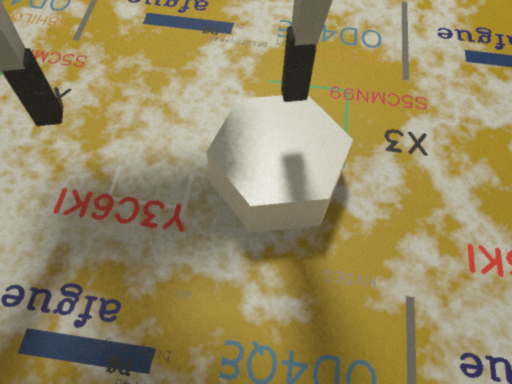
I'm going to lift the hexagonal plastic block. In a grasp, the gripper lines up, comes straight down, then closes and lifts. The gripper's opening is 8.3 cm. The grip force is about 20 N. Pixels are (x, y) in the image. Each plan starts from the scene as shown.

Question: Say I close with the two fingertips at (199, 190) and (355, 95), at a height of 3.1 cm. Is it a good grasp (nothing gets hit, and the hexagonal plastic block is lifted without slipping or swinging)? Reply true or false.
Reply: false

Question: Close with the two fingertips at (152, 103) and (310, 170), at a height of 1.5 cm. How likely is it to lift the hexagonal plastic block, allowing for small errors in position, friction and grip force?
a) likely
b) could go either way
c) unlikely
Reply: c

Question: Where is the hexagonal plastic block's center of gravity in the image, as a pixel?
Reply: (278, 162)

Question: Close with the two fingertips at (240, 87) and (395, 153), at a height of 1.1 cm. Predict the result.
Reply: A finger catches its edge, and pushes it aside.

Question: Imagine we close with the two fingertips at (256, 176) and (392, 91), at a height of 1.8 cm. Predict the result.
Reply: A finger hits the hexagonal plastic block on the way in.

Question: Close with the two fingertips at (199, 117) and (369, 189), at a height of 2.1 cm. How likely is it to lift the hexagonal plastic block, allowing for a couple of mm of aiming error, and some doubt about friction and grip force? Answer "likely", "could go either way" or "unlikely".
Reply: likely

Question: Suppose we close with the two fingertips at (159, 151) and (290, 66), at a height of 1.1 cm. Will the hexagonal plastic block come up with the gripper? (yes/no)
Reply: no

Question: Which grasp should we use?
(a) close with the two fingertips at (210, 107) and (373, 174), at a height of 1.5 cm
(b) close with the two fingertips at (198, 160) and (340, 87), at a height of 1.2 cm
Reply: (a)

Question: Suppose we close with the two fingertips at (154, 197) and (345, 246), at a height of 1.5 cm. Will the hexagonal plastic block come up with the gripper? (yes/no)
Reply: no
